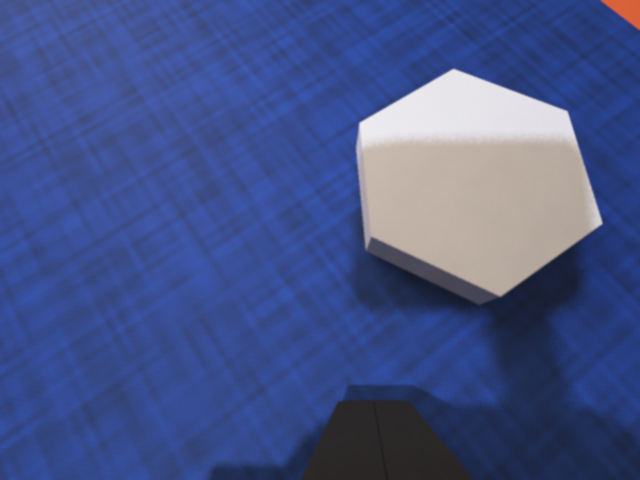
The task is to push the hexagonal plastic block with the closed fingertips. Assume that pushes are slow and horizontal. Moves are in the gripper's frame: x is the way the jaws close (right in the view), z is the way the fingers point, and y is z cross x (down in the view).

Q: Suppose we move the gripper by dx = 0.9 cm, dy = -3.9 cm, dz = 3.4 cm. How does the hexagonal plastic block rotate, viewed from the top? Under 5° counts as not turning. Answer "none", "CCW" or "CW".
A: CW

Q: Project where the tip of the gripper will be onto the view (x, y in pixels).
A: [397, 192]
